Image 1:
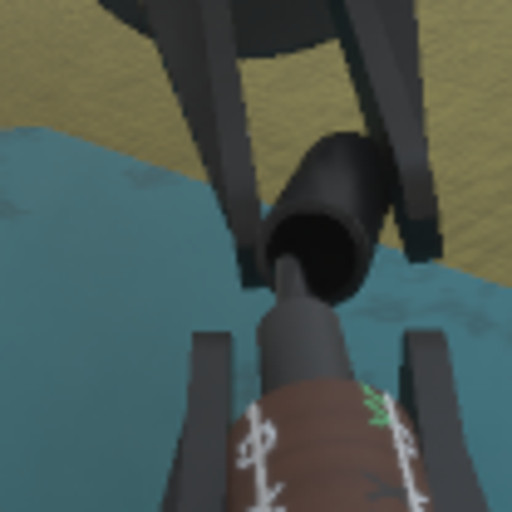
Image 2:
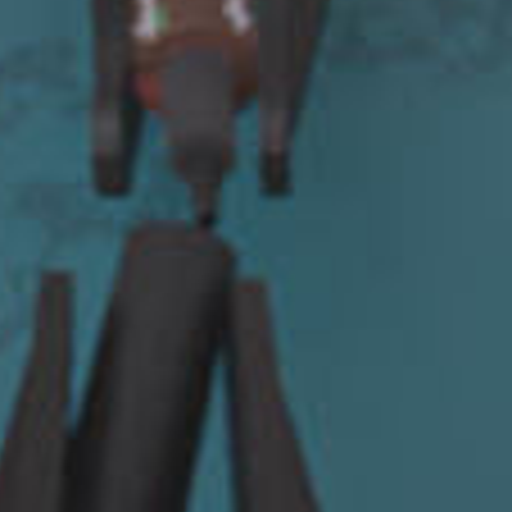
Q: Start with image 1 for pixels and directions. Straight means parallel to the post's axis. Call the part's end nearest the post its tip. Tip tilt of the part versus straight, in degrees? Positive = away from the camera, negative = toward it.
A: -19.3°

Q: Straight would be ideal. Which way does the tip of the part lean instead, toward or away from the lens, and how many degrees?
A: Toward the lens, 19.3°

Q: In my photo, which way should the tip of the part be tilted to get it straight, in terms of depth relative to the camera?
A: Away from the camera

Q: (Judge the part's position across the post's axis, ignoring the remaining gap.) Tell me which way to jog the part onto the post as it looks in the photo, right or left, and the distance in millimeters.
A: Left, 2.5 millimeters

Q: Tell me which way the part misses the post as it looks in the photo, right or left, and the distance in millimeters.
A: Right, 2.5 millimeters

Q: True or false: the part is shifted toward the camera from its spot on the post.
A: False

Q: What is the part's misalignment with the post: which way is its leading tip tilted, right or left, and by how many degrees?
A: Left, 11.9 degrees
